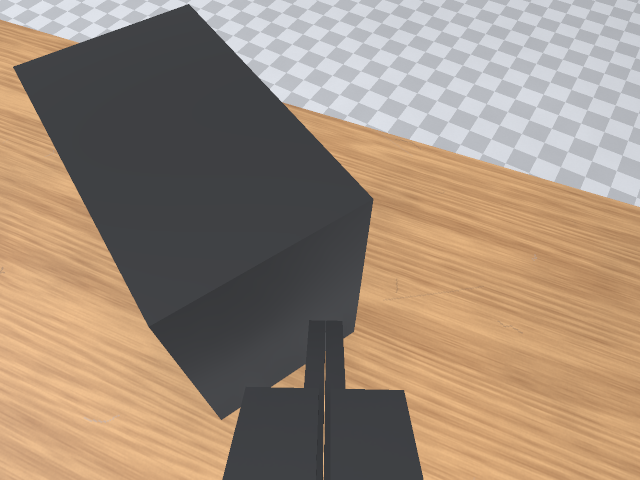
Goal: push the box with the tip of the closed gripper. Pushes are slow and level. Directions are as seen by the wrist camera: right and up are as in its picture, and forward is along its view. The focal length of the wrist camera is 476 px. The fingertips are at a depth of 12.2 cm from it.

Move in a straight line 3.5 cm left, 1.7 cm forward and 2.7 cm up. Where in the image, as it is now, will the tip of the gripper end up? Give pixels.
[204, 252]

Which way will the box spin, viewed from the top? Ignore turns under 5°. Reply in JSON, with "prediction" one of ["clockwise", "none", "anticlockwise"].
{"prediction": "clockwise"}

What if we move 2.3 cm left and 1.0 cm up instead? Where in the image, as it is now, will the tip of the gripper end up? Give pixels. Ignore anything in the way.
[237, 319]

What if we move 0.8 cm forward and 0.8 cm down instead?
[324, 378]

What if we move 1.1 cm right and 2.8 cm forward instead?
[358, 335]

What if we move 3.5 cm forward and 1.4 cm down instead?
[324, 373]

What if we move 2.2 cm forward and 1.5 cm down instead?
[324, 388]
